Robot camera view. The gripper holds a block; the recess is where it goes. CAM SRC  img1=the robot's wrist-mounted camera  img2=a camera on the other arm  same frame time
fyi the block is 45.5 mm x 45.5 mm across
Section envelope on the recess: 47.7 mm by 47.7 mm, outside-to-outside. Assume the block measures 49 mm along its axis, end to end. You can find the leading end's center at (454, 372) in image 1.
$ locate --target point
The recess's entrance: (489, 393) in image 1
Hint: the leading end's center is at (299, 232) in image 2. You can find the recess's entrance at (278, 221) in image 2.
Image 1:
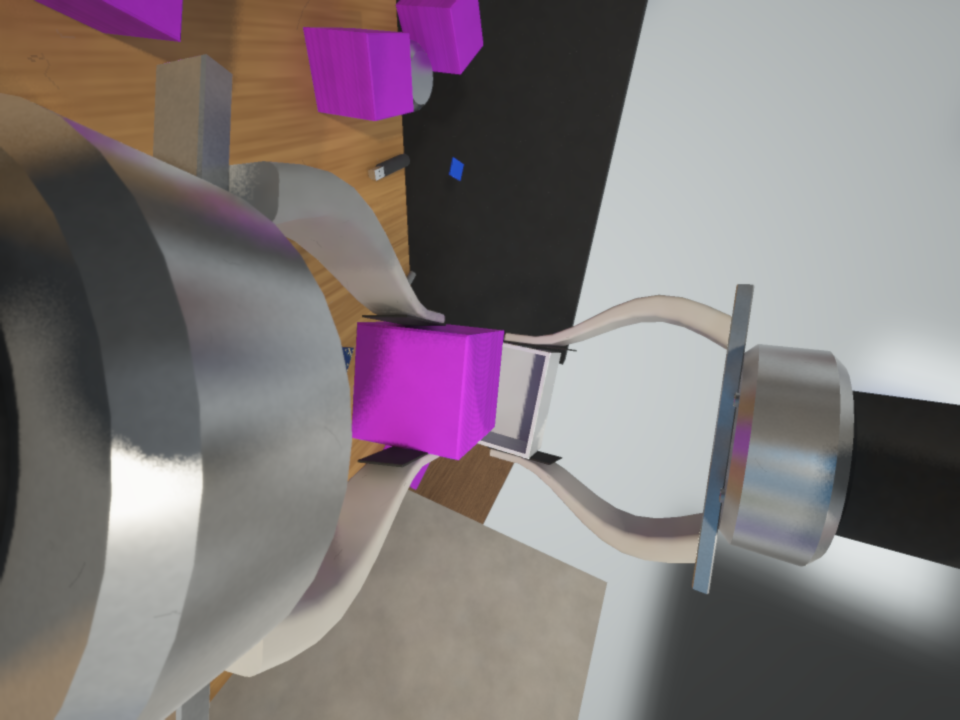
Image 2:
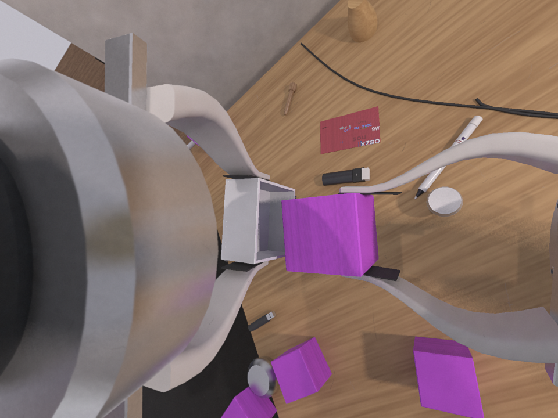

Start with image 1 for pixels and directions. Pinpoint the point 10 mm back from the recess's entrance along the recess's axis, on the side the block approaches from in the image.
(481, 395)
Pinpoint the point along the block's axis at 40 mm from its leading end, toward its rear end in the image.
(416, 386)
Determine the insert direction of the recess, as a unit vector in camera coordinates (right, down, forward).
[0.35, 0.00, 0.94]
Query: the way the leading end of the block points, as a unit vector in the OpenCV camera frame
[0.30, -0.09, 0.95]
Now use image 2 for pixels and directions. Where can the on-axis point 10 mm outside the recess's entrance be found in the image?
(291, 221)
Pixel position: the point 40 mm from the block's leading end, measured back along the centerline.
(354, 230)
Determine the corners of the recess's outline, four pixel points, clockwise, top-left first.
(260, 181), (294, 191), (292, 252), (256, 260)
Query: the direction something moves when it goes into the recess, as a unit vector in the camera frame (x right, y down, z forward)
[-0.88, 0.00, 0.47]
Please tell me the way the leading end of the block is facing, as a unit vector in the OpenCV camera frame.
[-0.85, 0.08, 0.53]
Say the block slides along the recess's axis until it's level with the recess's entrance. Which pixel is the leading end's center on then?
(288, 231)
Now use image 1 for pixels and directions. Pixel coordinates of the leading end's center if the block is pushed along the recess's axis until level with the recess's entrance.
(462, 371)
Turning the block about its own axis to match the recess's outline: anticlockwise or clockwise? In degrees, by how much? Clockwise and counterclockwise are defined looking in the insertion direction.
clockwise, 5 deg
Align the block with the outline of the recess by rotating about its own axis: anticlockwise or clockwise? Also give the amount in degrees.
clockwise, 5 deg
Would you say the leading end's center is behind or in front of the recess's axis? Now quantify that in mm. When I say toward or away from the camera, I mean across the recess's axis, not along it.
behind, 12.3 mm
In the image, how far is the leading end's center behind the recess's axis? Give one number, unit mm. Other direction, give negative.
12.3
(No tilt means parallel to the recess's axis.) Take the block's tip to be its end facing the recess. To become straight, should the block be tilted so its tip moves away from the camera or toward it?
It should be tilted so its tip moves toward the camera.
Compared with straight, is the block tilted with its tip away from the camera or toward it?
It's tilted with its tip away from the camera.
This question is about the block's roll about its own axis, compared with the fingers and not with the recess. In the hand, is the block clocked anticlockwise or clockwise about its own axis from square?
clockwise
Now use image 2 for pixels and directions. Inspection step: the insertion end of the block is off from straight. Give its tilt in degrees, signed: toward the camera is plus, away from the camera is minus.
-4°
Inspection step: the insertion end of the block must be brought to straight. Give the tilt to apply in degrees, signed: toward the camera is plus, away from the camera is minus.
4°
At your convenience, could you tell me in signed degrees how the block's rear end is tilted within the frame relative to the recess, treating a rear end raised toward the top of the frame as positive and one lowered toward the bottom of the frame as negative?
+4°
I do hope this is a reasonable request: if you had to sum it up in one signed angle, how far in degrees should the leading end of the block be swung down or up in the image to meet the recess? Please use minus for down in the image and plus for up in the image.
+4°
